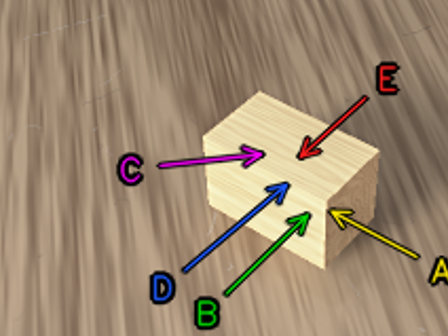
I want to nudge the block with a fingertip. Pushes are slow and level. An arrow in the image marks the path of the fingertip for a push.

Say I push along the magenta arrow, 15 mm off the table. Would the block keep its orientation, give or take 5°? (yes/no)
no
